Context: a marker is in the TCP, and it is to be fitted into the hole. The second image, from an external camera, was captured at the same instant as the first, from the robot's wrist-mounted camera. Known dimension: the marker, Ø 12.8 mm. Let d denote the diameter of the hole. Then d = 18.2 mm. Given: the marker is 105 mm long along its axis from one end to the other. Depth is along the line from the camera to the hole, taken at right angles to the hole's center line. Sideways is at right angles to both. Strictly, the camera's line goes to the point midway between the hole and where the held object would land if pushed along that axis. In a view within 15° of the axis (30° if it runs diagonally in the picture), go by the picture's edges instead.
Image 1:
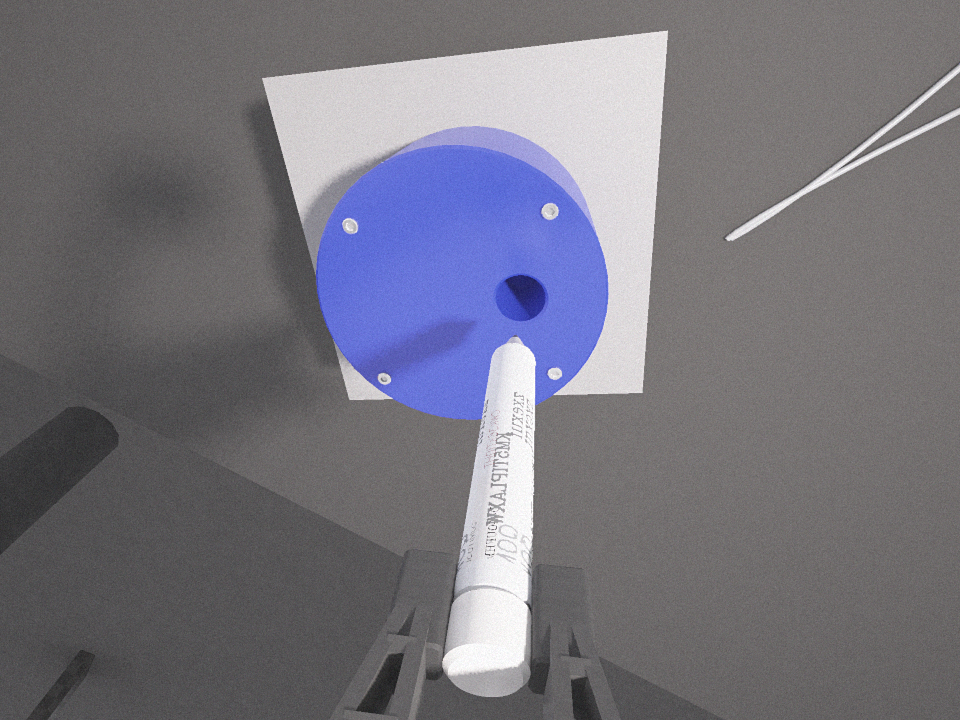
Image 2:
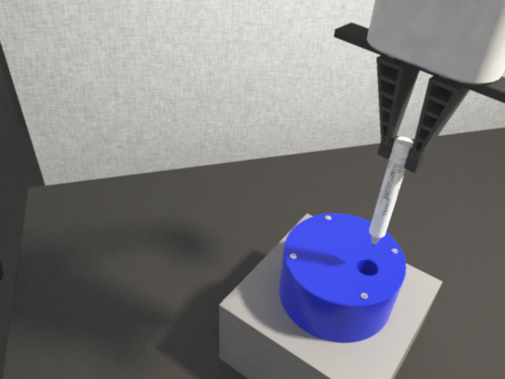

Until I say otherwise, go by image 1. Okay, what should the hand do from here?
It's lined up and straight, so guide it straight in.
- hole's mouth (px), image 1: (520, 299)
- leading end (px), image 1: (515, 336)
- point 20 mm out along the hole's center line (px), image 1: (518, 324)
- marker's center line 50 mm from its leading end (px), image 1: (506, 435)
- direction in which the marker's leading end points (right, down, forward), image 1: [0.10, -0.50, 0.86]
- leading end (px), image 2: (372, 245)
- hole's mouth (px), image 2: (367, 266)
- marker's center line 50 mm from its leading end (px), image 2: (386, 201)
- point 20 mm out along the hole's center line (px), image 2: (372, 251)
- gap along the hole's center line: 26.6 mm
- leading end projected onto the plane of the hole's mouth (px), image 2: (366, 266)
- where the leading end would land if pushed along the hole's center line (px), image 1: (518, 302)
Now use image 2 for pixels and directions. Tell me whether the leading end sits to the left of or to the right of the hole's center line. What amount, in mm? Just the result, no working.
left, 0.9 mm
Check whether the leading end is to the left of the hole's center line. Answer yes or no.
yes
